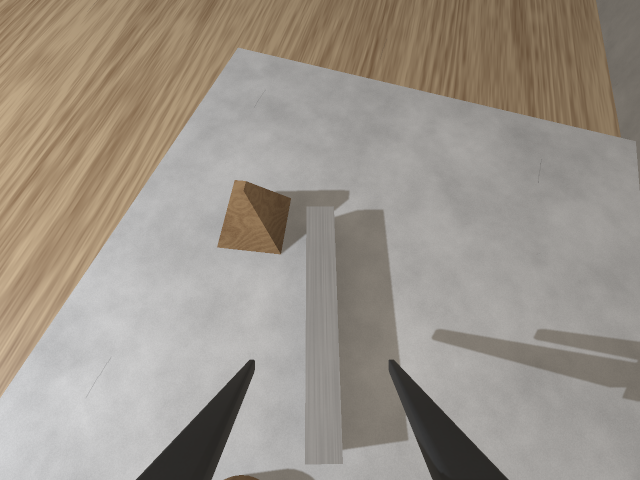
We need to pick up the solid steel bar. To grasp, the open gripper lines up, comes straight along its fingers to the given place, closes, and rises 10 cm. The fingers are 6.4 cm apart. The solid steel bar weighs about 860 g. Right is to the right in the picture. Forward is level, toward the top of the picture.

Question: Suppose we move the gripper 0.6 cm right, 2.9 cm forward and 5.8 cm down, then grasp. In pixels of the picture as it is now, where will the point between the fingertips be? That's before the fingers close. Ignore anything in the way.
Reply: (329, 321)

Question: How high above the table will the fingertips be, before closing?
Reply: 2.2 cm

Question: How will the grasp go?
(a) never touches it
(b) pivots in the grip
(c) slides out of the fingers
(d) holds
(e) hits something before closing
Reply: d

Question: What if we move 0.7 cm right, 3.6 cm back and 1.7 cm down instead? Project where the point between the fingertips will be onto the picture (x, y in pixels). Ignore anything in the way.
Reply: (336, 446)

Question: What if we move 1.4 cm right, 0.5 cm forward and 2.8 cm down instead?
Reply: (345, 356)

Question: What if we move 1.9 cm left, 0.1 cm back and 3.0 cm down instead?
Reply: (287, 368)

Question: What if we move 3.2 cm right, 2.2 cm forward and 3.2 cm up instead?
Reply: (398, 304)

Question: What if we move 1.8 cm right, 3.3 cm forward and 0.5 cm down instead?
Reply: (354, 299)

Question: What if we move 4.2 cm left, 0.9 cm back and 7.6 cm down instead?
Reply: (261, 380)

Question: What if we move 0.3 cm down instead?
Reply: (321, 364)

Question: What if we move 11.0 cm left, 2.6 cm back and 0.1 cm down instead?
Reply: (78, 427)
